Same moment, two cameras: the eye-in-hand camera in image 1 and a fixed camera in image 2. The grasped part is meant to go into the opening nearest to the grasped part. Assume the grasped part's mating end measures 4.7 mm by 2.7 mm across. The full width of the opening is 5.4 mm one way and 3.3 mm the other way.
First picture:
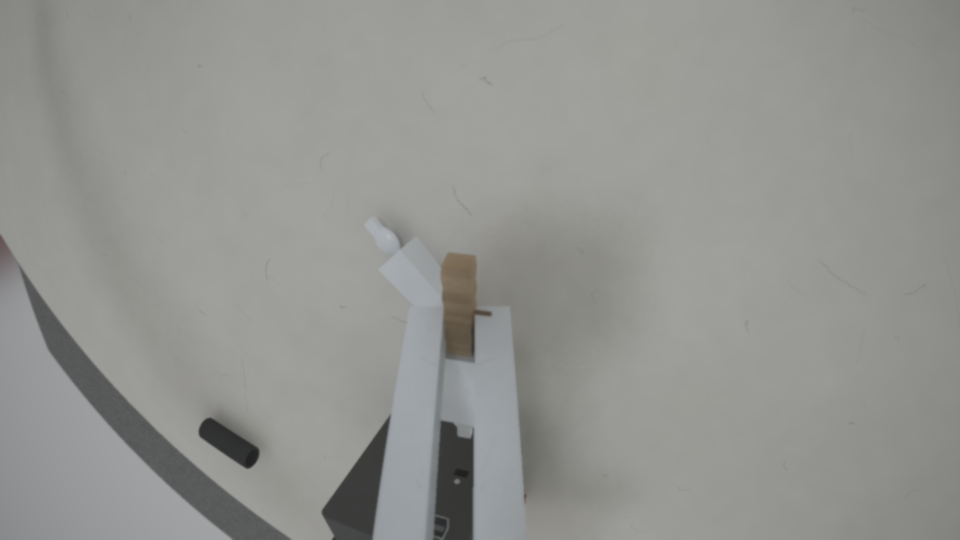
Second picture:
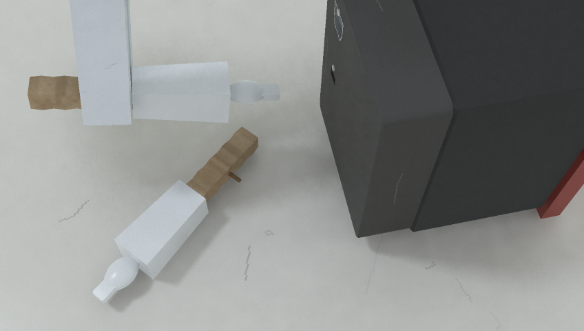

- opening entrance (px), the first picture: [461, 473]
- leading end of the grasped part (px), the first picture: [465, 434]
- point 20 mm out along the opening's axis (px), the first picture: [456, 438]
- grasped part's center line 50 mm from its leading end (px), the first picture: [461, 335]
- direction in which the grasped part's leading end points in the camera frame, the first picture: [0.00, 0.81, 0.58]
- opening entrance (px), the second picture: [333, 76]
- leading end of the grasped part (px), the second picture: [278, 92]
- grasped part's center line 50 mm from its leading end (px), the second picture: [117, 92]
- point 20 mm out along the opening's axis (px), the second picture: [270, 87]
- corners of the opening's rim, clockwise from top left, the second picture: [331, 66], [335, 80], [334, 86], [330, 72]
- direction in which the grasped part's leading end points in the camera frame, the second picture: [0.98, -0.02, 0.17]
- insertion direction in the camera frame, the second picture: [0.98, -0.18, 0.11]
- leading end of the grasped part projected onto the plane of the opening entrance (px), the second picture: [331, 83]
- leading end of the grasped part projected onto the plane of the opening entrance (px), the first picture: [468, 464]

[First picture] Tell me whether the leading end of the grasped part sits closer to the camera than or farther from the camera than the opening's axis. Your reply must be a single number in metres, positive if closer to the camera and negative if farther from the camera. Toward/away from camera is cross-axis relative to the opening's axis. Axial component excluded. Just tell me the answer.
-0.0040

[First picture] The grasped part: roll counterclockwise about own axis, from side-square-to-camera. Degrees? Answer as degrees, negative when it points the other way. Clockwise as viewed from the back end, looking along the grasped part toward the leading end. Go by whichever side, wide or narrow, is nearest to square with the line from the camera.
-15.0

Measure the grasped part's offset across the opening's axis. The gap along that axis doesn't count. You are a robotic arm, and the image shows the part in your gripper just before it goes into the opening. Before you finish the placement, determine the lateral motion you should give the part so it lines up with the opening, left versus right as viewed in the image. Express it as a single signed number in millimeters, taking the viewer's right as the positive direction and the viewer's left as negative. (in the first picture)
-3.1 mm

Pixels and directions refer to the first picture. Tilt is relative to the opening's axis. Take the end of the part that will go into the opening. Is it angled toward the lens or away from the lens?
Away from the lens

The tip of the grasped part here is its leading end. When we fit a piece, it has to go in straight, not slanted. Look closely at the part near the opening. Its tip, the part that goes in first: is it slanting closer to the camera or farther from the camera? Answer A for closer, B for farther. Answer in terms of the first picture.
B

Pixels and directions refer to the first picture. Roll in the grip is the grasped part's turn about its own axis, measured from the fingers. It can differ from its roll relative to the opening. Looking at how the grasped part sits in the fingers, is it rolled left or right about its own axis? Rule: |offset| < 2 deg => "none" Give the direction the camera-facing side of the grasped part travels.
left
